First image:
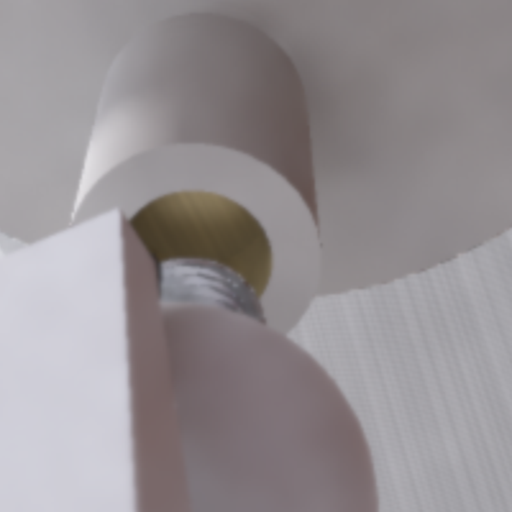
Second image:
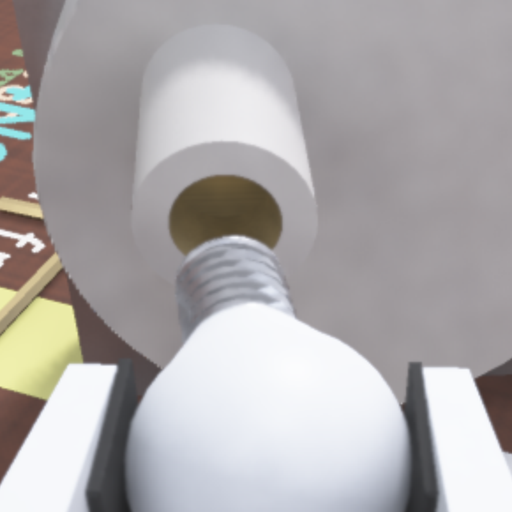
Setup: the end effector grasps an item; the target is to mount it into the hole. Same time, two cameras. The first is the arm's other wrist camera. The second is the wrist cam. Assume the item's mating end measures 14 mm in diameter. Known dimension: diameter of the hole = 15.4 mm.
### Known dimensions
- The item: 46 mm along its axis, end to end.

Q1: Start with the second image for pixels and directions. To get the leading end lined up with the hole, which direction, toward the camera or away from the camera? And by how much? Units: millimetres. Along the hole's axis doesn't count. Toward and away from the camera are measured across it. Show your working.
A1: The second image: leading end at (229, 278), hole at (226, 224)
The first image: leading end at (191, 325), hole at (194, 261)
Let g be the gap along the axis, d the offset away from the second image's camera, and s the offset to the right in the second image
s ≈ 0.0 mm
In the second image it looks 6.8 mm out along the axis: 0.54 g + 0.84 d = 6.8
In the first image it looks 5.8 mm out along the axis: 0.47 g - 0.44 d - 0.76 s = 5.8
Solving: g = 12.4 mm, d = 0.1 mm
Answer: Toward, 0.1 mm
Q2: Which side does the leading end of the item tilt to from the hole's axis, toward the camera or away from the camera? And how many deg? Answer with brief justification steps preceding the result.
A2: If it were straight, the item would be seen about 36° from end-on
It's seen about 39° from end-on
Its rear end leans 39 - 36 = 3° away from the camera, so its leading end points toward the camera
Answer: Toward, 3°
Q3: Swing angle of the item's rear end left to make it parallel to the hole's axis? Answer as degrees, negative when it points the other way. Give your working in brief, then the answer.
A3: Leading end at (229, 278)
30 mm back along its center line: (268, 455)
If it were straight, that would be at (238, 450)
The difference has a component of 30.2 px right
At about 9.72 px/mm, that's 30.2 / 9.72 = 3.1 mm
Its rear end leans asin(3.1 / 30) = 6° that way, so its leading end points left
Answer: +6
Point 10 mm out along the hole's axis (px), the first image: (191, 312)
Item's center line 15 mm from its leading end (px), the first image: (183, 401)
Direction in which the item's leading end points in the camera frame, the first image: [-0.03, -0.45, 0.89]
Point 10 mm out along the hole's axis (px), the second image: (228, 267)
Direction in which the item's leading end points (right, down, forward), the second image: [-0.24, -0.68, 0.69]
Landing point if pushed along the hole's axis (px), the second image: (226, 225)
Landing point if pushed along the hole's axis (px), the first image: (195, 260)
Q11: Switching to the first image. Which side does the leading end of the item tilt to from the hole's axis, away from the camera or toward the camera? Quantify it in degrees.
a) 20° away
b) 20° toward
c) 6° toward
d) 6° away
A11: d
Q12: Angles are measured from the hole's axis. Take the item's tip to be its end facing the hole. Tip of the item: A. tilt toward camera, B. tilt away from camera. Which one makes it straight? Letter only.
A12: A
